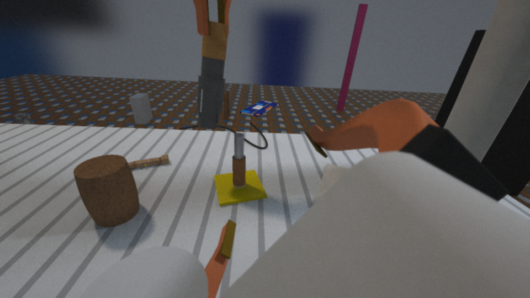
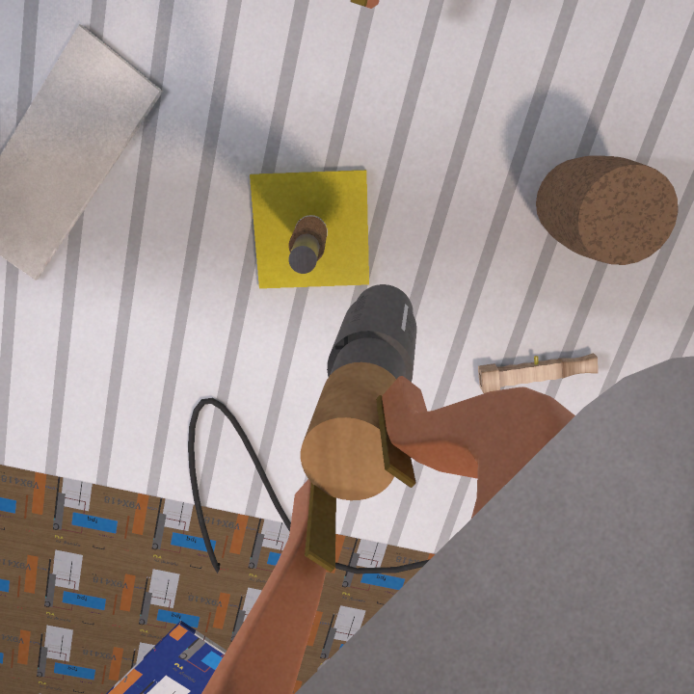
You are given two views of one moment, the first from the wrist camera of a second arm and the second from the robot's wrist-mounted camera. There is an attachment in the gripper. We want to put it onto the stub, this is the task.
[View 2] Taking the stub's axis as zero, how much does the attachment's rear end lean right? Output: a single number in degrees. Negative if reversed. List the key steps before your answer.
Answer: Leading end at (383, 312)
50 mm back along its center line: (368, 374)
If it were straight, that would be at (394, 363)
The difference has a component of 25.5 px left
At about 3.57 px/mm, that's 25.5 / 3.57 = 7.1 mm
Its rear end leans asin(7.1 / 50) = 8° that way, so its leading end points right
=> -8
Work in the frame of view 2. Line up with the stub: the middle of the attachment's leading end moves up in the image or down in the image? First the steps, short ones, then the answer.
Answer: Leading end at (383, 312), stub at (302, 259)
Gap along the axis ≈ 4.0 mm
Pushed straight on, it lands at (382, 309)
Its miss has a component of 49.5 px down in the image
Scale that way ≈ 2.74 px/mm
Offset = 49.5 / 2.74 = 18.1 mm
=> up
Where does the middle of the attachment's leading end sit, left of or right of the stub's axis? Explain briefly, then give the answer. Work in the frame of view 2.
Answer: Leading end at (383, 312), stub at (302, 259)
Gap along the axis ≈ 4.0 mm
Pushed straight on, it lands at (382, 309)
Its miss has a component of 80.0 px right
Scale that way ≈ 2.81 px/mm
Offset = 80.0 / 2.81 = 28.5 mm
=> right
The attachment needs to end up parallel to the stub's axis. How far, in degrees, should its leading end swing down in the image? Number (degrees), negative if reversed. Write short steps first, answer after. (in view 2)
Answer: Leading end at (383, 312)
50 mm back along its center line: (368, 374)
If it were straight, that would be at (394, 363)
The difference has a component of 11.6 px down in the image
At about 3.32 px/mm, that's 11.6 / 3.32 = 3.5 mm
Its rear end leans asin(3.5 / 50) = 4° that way, so its leading end points up in the image
=> 4
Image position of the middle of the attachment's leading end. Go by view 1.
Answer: (208, 125)
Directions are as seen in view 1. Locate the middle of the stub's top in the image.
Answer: (238, 134)
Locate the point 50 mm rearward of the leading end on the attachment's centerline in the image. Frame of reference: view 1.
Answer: (212, 75)
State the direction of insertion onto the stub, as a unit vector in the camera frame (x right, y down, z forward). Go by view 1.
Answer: [-0.05, 0.88, 0.47]
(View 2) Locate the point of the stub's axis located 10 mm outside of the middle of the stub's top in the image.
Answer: (300, 265)
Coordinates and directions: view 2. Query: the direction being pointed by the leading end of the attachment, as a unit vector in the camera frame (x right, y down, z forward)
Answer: [0.14, -0.40, 0.91]
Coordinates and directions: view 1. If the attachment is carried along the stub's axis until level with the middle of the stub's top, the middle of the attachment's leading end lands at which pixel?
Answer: (208, 129)
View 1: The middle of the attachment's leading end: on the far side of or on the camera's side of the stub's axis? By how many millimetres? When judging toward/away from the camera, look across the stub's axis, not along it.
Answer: far side, 15.2 mm
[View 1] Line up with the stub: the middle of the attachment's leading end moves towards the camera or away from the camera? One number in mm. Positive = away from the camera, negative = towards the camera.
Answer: -15.2
